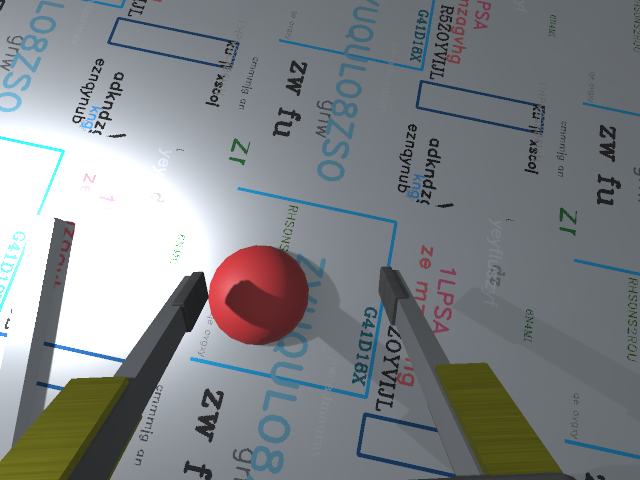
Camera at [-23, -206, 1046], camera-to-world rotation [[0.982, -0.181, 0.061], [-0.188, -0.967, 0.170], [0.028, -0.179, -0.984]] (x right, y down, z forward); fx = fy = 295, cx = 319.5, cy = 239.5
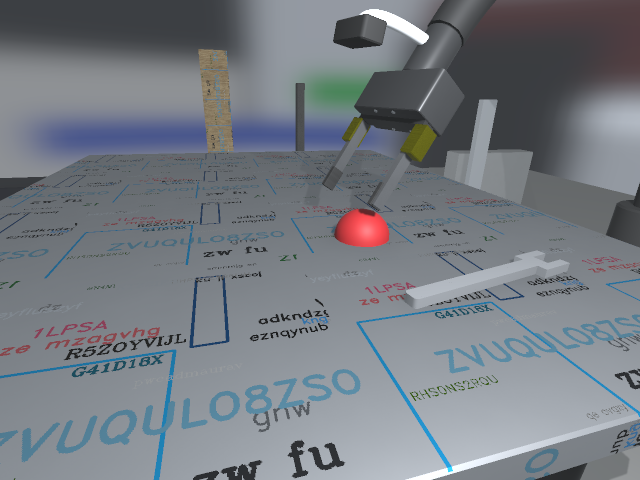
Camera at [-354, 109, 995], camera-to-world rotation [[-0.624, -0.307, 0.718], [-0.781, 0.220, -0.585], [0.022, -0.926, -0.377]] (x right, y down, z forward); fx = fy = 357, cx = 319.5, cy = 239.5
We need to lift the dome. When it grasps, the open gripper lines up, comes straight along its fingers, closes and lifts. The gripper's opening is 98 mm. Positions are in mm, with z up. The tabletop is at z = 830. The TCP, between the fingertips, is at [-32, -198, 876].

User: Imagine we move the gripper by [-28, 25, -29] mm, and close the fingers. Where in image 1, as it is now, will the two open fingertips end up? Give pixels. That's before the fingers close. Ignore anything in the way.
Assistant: [175, 256] and [321, 252]

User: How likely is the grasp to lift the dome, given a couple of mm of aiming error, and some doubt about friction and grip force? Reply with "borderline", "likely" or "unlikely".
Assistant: unlikely

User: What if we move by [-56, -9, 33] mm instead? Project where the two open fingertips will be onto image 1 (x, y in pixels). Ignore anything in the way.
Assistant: [52, 327] and [277, 319]

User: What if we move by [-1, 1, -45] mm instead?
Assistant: [227, 285] and [363, 281]

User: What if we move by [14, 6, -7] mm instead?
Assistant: [232, 271] and [396, 266]
